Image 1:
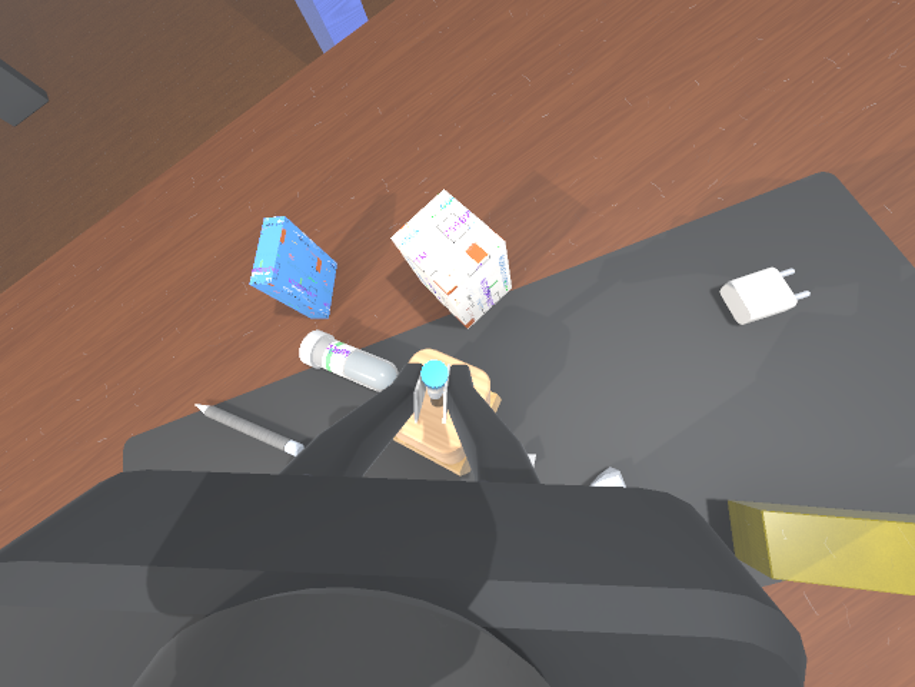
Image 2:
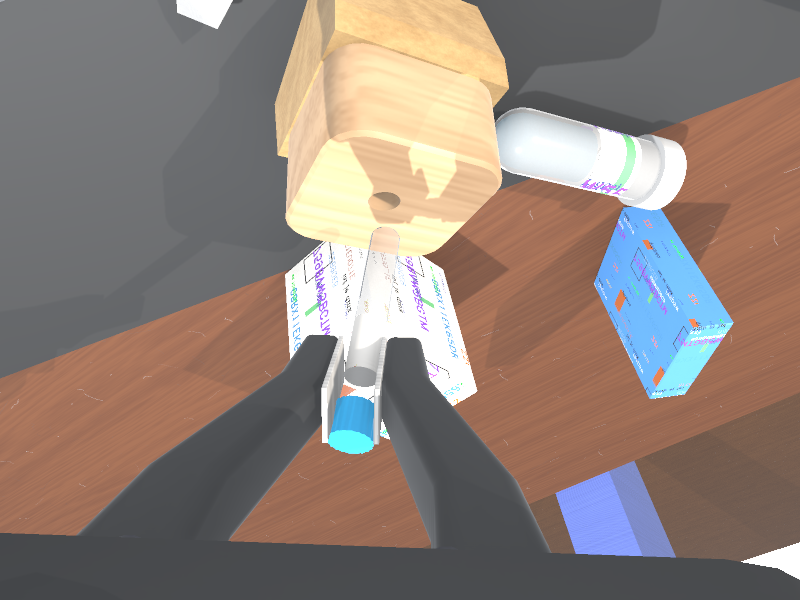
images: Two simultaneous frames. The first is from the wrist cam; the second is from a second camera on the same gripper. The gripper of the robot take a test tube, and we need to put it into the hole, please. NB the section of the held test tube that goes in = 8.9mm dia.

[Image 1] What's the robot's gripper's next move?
Tilt the test tube's rear end 18° away from the camera, pivoting on its leading end. Then slide it straight in.
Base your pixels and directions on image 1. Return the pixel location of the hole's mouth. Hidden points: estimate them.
[438, 399]
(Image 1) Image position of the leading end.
[435, 392]
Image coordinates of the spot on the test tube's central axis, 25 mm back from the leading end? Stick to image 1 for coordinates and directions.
[435, 387]
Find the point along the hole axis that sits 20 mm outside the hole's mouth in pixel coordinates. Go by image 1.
[434, 387]
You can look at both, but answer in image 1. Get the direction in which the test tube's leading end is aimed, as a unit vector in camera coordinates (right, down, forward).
[-0.06, 0.24, 0.97]
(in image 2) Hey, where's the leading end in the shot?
[385, 236]
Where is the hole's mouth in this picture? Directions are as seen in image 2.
[384, 201]
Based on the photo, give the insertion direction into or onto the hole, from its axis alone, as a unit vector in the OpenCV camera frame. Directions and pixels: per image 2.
[-0.04, -0.90, 0.43]
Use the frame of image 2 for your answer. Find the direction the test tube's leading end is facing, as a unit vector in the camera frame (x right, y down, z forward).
[0.10, -0.75, 0.66]
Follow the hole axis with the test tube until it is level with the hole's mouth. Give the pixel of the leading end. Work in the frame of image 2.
[384, 200]
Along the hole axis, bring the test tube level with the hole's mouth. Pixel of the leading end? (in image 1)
[438, 400]
